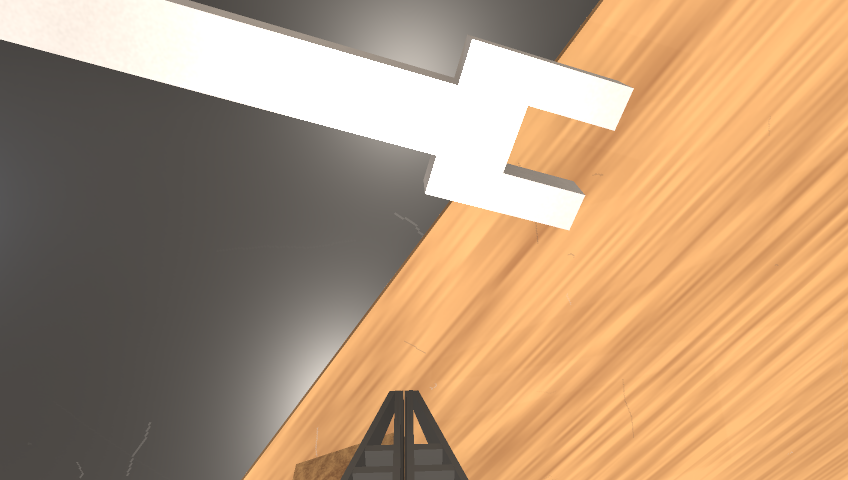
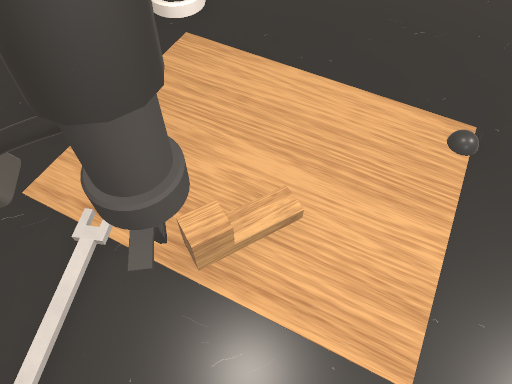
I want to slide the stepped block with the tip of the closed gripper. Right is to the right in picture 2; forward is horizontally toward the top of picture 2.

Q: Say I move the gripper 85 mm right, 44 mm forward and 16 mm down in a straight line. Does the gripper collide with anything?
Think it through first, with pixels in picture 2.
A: Path of the gripper's tip: (163, 240) to (251, 210)
Height above the table: 7 mm to -9 mm
After 13 mm, a finger hits the stepped block at (176, 217).
Answer: Yes
